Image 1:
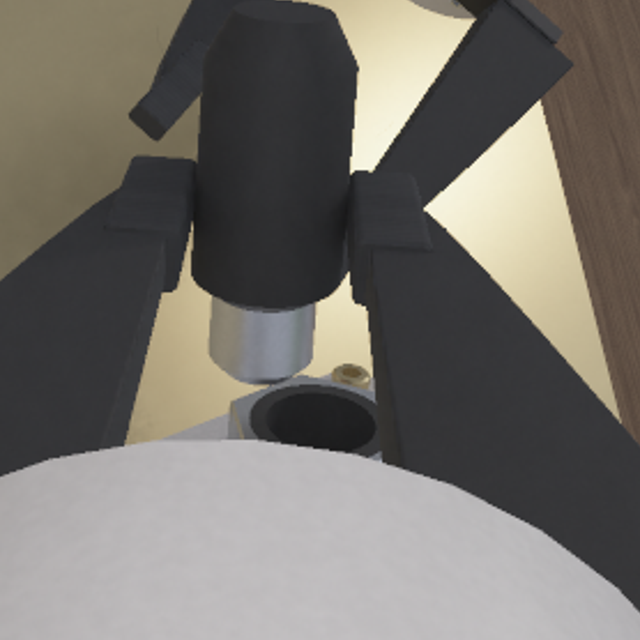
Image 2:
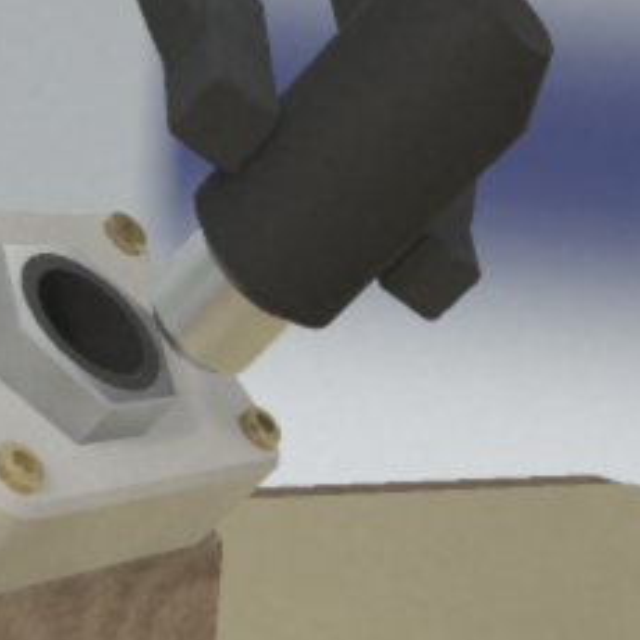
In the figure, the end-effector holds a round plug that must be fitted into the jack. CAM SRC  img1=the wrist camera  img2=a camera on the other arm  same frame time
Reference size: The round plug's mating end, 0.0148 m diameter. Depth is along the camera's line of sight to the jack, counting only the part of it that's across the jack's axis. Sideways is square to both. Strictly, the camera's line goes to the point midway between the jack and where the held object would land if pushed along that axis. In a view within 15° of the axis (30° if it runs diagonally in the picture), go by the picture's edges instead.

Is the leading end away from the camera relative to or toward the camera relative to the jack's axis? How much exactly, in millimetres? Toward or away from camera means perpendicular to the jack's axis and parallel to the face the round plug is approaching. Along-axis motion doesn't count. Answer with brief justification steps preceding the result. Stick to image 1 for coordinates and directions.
Image 1: leading end at (259, 366), jack at (320, 422)
Image 2: leading end at (187, 336), jack at (91, 321)
Let g be the gap along the axis, d the offset away from image 1's camera, and s the offset to the right in image 1
s ≈ -9.3 mm
In image 1 it looks 6.4 mm out along the axis: 0.86 g + 0.5 d + 0.01 s = 6.4
In image 2 it looks 6.5 mm out along the axis: 0.88 g - 0.44 d - 0.18 s = 6.5
Solving: g = 6.4 mm, d = 1.9 mm
=> Away, 1.9 mm
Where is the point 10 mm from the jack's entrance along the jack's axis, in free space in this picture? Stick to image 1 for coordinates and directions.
(327, 355)
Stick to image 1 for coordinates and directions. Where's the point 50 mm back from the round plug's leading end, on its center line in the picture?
(284, 20)
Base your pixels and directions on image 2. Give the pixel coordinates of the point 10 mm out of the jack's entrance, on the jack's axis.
(143, 263)
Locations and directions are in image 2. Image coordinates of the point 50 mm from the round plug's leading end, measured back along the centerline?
(497, 12)
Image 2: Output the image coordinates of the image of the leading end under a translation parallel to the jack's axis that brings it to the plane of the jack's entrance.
(154, 372)
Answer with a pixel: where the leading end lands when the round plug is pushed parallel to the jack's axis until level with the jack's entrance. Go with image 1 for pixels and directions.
(256, 408)
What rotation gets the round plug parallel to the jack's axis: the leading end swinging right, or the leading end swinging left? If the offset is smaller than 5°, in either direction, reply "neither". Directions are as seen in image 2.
neither
